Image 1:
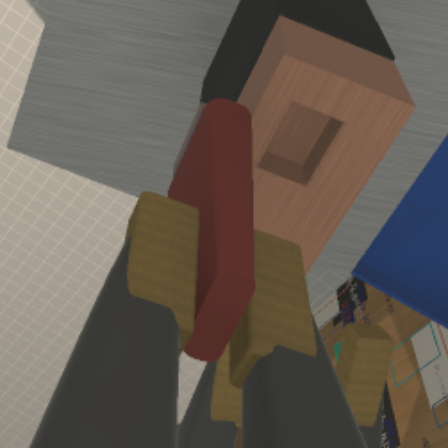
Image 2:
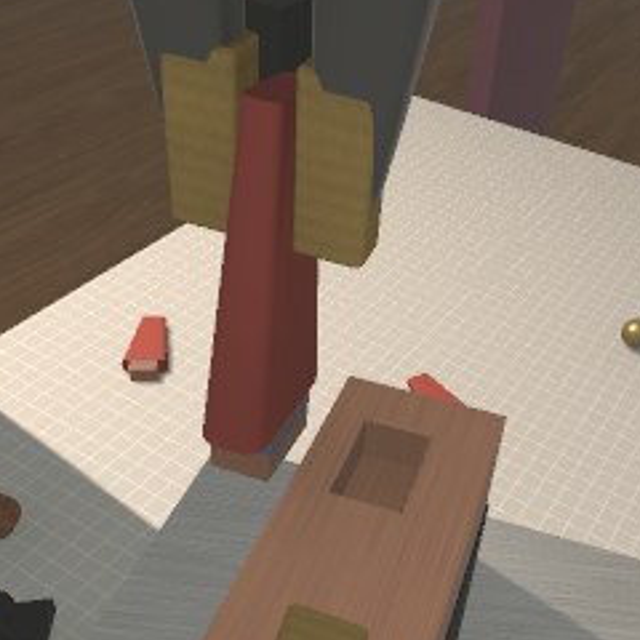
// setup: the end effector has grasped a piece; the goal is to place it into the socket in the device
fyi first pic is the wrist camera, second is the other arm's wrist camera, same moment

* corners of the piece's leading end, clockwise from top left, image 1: (201, 102), (241, 117), (213, 175), (175, 161)
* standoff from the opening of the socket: 1 mm
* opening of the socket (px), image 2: (382, 461)

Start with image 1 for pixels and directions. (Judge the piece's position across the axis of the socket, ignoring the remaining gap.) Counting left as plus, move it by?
-18 mm
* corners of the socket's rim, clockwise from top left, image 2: (365, 417), (431, 435), (400, 510), (328, 490)
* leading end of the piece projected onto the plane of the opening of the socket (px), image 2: (260, 454)

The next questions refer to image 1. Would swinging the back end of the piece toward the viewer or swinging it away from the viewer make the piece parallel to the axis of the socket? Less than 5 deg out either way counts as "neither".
away

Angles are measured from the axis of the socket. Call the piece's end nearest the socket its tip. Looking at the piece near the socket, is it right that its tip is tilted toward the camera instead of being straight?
No
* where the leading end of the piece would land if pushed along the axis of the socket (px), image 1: (208, 135)

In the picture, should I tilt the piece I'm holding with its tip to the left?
No

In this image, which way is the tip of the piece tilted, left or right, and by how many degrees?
Left, 5 degrees
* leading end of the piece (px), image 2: (260, 447)
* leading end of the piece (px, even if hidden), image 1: (207, 139)
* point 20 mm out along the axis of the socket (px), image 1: (307, 211)
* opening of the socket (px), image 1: (299, 146)
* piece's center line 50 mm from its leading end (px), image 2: (283, 87)
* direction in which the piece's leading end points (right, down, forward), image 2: [-0.15, 0.78, 0.60]
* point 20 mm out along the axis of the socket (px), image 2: (391, 355)

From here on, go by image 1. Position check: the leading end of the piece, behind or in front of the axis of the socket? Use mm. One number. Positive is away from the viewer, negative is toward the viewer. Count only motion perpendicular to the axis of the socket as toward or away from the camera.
-2

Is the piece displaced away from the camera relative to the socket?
No
